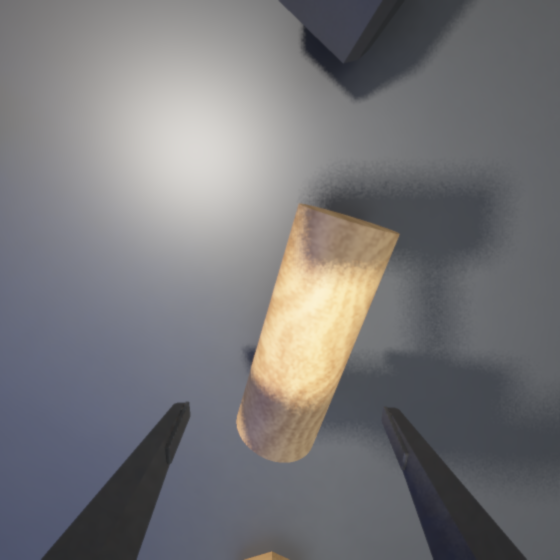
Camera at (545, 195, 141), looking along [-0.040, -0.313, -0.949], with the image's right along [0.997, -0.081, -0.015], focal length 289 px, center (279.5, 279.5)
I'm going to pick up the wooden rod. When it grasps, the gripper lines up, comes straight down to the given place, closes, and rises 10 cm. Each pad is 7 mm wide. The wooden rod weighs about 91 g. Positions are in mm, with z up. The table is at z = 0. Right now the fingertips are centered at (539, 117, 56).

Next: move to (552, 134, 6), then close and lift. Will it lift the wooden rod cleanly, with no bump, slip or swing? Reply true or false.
true
